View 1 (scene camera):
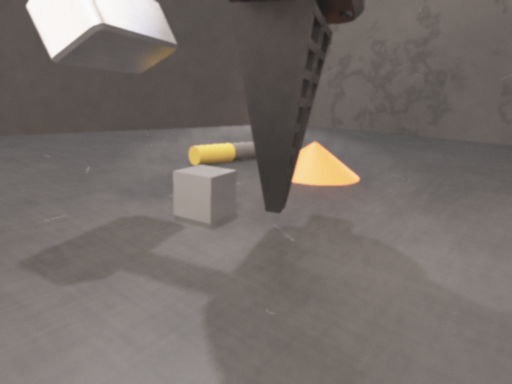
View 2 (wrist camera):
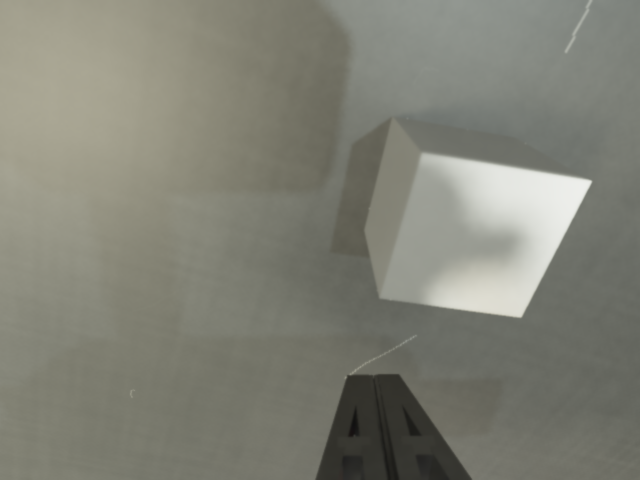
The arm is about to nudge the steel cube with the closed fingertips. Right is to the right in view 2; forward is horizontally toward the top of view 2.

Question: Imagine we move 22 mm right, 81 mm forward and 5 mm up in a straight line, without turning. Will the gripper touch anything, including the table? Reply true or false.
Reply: true
